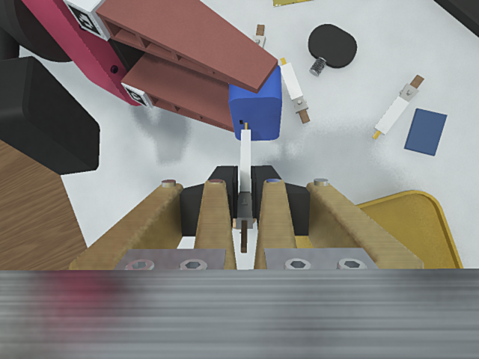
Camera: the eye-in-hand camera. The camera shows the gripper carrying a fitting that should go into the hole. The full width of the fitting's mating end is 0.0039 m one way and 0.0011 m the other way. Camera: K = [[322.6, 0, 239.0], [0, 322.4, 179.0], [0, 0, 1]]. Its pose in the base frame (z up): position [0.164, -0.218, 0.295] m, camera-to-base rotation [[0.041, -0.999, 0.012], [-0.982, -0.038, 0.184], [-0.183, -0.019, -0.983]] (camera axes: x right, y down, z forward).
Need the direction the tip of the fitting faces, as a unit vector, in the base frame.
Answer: [0.87, 0.10, -0.48]
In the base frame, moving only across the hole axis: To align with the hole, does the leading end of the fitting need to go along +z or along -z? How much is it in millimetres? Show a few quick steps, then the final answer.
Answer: Move right ≈ -2.4 mm, along [0.04, -0.98, -0.17]
Move to the far side ≈ -1.9 mm, along [-0.31, 0.15, -0.94]
z: -2.4 × -0.17 + -1.9 × -0.94 = 2.2 mm
So: 2.2 mm +z
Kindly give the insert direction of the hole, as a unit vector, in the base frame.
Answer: [0.95, 0.09, -0.30]
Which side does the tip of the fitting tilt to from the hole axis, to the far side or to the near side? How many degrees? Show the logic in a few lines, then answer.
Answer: If it were straight, the fitting would be seen about 62° from end-on
It's seen about 50° from end-on
Its rear end leans 62 - 50 = 12° to the near side, so its tip points to the far side
So: 12° to the far side
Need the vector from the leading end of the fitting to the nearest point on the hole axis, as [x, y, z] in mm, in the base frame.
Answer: [0.5, 2.1, 2.2]
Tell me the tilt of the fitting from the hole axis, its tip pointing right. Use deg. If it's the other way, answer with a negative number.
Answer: 1
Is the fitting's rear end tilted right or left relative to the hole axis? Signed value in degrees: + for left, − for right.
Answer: 1
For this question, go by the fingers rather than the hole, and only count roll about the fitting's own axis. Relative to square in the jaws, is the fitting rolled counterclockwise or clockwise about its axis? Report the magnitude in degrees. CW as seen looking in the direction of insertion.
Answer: Can't tell exactly from this view: somewhere between 30° clockwise and 29° counterclockwise. A closer look or another angle would help.
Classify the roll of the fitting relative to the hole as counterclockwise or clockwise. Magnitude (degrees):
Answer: Can't tell exactly from this view: probably between 17° clockwise and 42° counterclockwise. A closer look or another angle would help.
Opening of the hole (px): [241, 122]
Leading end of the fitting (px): [246, 124]
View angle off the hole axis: 61°
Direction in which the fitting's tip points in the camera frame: [0.03, -0.86, 0.50]
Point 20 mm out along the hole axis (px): [241, 160]
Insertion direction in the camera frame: [0.01, -0.95, 0.32]
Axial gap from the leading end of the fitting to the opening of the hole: 0.5 mm
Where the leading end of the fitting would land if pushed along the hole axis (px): [246, 124]
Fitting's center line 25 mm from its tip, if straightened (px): [246, 173]
